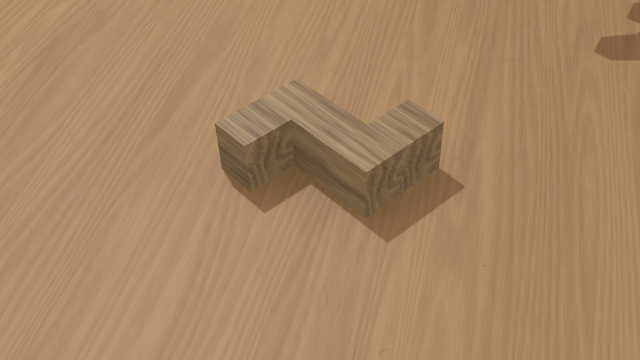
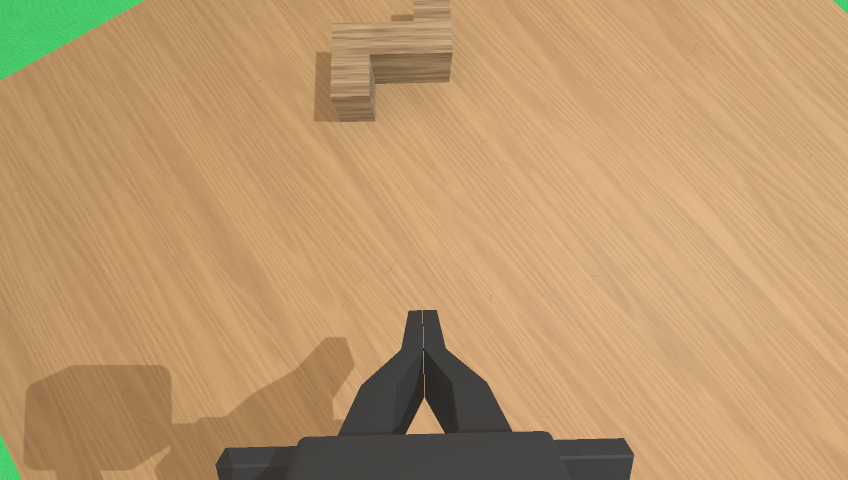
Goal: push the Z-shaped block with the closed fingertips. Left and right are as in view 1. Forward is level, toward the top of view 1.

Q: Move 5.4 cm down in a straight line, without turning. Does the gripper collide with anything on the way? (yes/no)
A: no
